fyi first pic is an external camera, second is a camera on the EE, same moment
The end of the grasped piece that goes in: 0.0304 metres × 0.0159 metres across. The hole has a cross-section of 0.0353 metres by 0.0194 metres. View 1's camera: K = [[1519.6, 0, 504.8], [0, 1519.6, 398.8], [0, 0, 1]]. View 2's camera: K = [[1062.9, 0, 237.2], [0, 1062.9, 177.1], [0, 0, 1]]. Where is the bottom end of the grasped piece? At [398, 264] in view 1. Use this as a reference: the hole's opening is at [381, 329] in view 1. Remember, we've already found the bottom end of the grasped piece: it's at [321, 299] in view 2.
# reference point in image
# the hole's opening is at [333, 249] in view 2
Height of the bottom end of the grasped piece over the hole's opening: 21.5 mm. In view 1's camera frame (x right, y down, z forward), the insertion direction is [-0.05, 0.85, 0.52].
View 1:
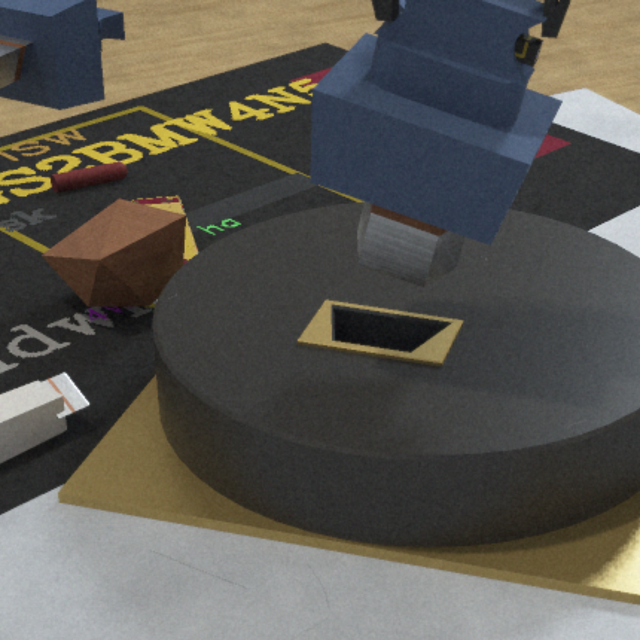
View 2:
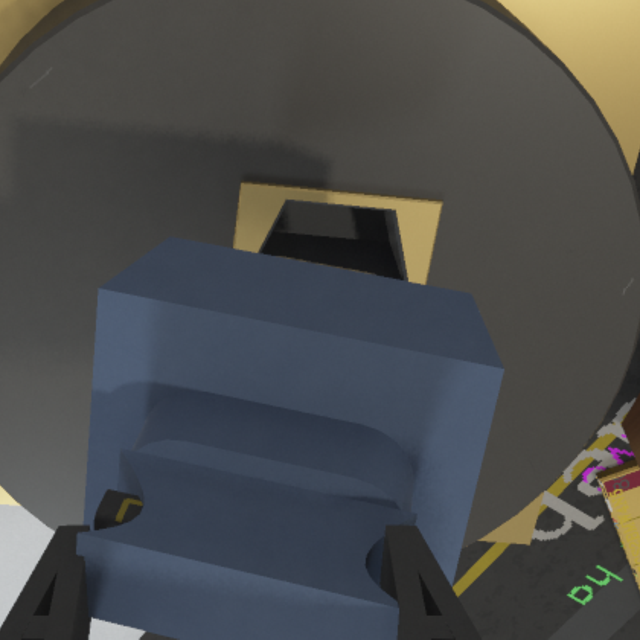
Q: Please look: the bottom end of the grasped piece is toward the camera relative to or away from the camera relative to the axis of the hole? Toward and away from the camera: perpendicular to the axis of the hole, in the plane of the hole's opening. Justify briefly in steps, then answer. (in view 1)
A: View 1: tip at [398, 264], hole at [381, 329]
View 2: tip at [321, 299], hole at [333, 249]
Let g be the gap along the axis, d the offset away from view 1's camera, and s the offset to the right in view 1
s ≈ 4.5 mm
In view 1 it looks 18.4 mm out along the axis: 0.88 g + 0.48 d = 18.4
In view 2 it looks 9.0 mm out along the axis: 0.46 g + 0.88 d - 0.06 s = 9.0
Solving: g = 21.2 mm, d = -0.6 mm
Answer: Toward

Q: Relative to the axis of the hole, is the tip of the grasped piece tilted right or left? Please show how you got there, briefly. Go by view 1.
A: Tip at [398, 264]
50 mm back along its center line: [441, 105]
If it were straight, that would be at [401, 95]
The difference has a component of 39.4 px right
At about 3.78 px/mm, that's 39.4 / 3.78 = 10.4 mm
Its tail end leans asin(10.4 / 50) = 12° that way, so its tip points left
Answer: Left

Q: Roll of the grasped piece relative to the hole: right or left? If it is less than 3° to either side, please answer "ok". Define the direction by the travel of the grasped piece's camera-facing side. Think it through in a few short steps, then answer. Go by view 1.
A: Across its tip, its midline runs from [352, 248] to [444, 280]
Matched to the hole, that would run from [352, 248] to [444, 280]
So it's rolled about 0°
Answer: ok

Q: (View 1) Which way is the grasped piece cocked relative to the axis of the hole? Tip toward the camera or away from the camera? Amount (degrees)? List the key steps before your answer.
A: If it were straight, the grasped piece would be seen about 64° from end-on
It's seen about 61° from end-on
Its tail end leans 64 - 61 = 3° toward the camera, so its tip points away from the camera
Answer: 3° away
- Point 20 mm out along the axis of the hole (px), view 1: [382, 267]
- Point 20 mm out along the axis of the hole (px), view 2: [343, 295]
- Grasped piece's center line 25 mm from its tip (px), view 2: [302, 366]
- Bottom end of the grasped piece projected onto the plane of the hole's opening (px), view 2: [312, 248]
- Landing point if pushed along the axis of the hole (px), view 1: [397, 331]
